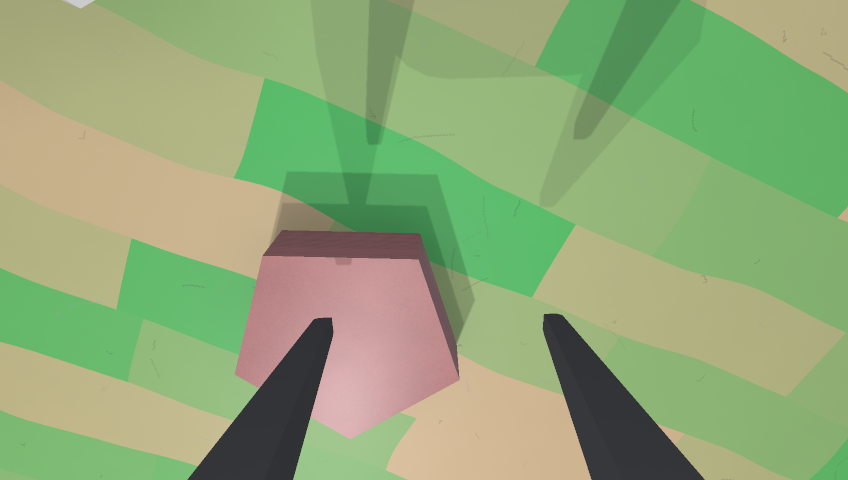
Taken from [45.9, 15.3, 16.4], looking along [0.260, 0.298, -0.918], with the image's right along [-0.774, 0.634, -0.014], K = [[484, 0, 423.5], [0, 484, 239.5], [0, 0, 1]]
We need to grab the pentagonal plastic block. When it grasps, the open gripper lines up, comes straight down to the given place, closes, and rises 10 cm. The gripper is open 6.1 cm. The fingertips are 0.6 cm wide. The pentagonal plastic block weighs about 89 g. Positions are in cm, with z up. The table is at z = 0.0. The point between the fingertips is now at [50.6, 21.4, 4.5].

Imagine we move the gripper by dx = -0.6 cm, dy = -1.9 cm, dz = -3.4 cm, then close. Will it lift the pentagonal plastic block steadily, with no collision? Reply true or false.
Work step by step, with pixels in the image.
Open fingertips: [325, 224] and [505, 220]
Their height above the table: 1.1 cm
Way in: clear.
Between the pads: nothing. They close 0.4 cm to the side of it.
Answer: false

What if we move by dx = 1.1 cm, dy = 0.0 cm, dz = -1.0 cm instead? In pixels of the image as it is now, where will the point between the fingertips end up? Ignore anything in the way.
[409, 323]

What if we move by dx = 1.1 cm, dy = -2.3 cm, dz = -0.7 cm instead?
[358, 278]
